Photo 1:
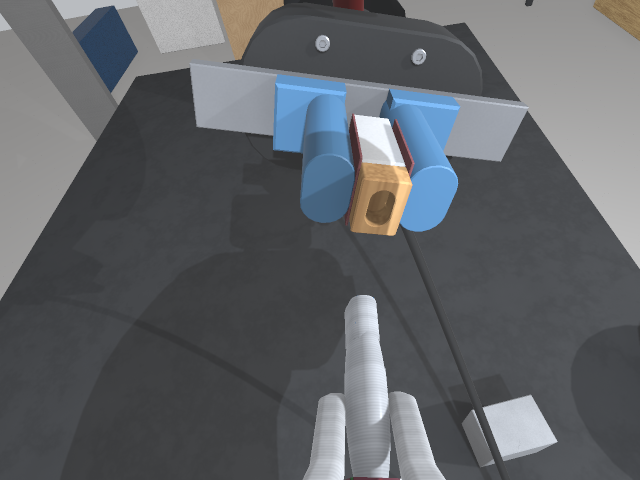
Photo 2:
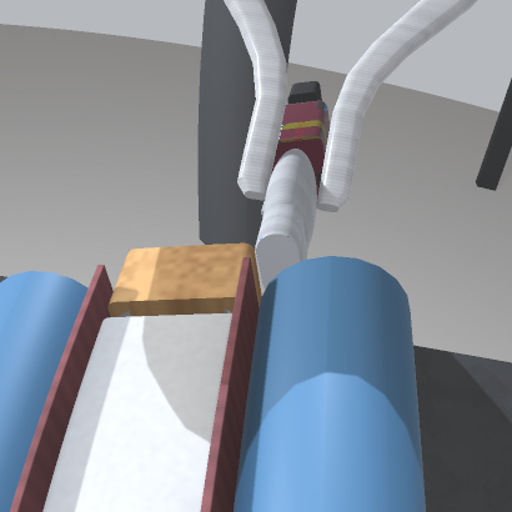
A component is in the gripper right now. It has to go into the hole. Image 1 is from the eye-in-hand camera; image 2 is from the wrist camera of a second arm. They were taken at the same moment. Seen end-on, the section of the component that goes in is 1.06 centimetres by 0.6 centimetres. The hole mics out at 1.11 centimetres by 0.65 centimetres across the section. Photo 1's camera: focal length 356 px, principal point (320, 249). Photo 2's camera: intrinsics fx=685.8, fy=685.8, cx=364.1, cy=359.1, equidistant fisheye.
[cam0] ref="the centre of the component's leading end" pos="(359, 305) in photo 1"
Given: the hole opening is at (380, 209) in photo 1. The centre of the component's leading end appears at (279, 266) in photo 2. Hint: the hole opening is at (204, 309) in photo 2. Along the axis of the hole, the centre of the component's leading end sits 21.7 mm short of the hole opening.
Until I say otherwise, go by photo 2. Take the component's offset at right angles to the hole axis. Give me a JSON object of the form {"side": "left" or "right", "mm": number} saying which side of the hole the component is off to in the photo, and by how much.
{"side": "right", "mm": 7.9}
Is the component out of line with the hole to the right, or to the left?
right
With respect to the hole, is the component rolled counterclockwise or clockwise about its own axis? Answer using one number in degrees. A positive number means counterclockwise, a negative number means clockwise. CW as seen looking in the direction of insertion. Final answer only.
-4
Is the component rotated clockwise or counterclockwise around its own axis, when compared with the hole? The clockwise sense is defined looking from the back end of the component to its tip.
clockwise
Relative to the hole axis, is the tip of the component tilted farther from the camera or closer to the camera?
closer
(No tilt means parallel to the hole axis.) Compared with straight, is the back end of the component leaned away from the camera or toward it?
Away from the camera
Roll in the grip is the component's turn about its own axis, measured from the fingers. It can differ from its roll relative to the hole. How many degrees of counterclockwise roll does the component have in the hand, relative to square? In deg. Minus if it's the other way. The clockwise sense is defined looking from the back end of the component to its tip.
-17
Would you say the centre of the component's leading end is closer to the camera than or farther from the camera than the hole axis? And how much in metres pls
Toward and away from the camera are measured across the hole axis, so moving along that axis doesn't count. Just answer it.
farther, 0.0108 m
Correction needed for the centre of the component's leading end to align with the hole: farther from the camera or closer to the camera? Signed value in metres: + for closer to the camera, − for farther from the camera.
0.0108
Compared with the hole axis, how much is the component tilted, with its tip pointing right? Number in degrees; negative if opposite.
-2
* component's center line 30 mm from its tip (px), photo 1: (369, 451)
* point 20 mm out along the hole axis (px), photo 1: (392, 264)
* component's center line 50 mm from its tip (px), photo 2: (303, 144)
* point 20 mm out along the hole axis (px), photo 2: (230, 199)
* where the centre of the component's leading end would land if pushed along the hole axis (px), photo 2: (265, 388)
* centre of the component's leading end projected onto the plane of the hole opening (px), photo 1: (353, 244)
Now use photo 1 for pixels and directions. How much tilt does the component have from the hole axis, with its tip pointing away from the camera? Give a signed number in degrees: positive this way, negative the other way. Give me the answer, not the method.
-10
